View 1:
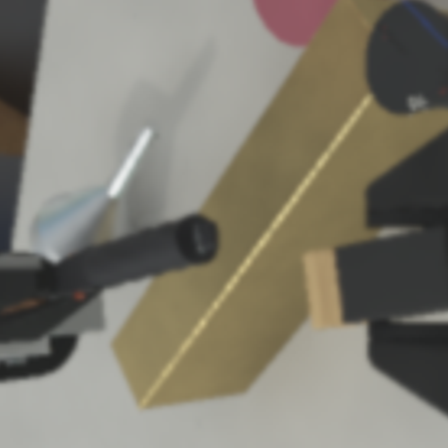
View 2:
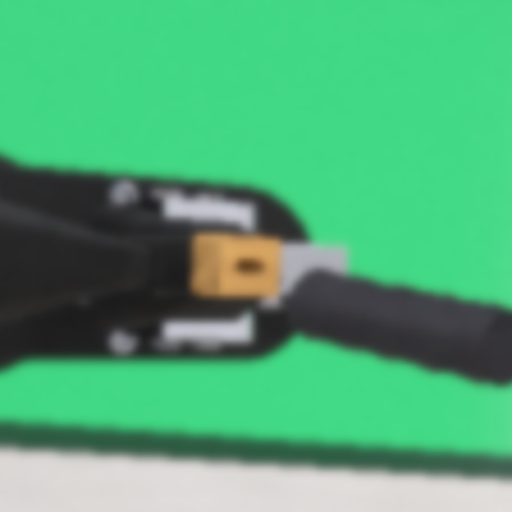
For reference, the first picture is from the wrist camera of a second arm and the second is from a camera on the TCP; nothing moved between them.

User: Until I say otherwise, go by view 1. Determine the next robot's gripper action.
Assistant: Tilt the held part's rear end 6° closer to the camera, pivoting on its tip. Move the held part 12 mm down in the image and 6 mm closer to the camera. Then push it straight in.

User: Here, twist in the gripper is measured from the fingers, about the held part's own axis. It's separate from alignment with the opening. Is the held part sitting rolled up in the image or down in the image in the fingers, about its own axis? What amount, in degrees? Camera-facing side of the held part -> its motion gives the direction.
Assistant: Can't tell exactly from this view: probably between 19° up and 14° down. A closer look or another angle would help.

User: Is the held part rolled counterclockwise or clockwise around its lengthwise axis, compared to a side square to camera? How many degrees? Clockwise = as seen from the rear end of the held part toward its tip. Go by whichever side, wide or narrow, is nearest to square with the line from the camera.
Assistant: Unclear from this view: somewhere between 6° clockwise and 30° counterclockwise. A closer look or another angle would help.
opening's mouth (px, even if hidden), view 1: [325, 290]
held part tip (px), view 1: [214, 234]
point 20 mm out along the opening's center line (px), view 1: [229, 308]
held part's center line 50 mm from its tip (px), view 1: [68, 276]
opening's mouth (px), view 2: [250, 266]
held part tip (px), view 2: [292, 299]
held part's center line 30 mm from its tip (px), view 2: [466, 339]
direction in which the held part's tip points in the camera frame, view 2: [-0.72, -0.19, 0.66]
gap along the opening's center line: 26 mm
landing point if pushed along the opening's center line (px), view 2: [171, 293]
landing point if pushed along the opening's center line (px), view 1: [333, 203]

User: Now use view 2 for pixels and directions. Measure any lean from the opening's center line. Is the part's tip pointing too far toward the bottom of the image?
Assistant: No

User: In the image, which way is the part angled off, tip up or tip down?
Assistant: Tip up
